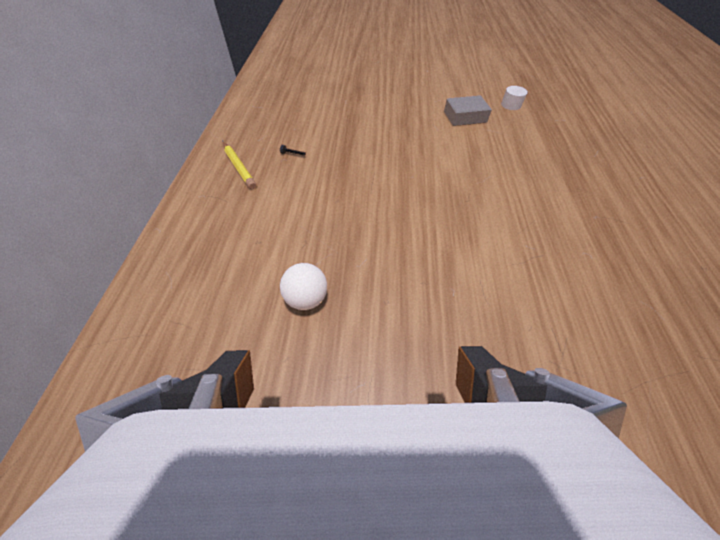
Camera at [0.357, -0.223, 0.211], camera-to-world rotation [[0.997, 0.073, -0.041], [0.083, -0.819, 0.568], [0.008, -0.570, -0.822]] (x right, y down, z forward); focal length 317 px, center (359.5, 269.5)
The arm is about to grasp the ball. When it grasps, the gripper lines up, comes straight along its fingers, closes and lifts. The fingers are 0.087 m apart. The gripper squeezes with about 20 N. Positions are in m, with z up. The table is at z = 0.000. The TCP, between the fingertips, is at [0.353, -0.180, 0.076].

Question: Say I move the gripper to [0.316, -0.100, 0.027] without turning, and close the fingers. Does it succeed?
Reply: Yes.

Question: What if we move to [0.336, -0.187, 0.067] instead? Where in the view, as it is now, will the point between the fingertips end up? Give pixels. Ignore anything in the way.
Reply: [316, 386]

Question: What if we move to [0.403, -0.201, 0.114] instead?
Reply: [523, 414]
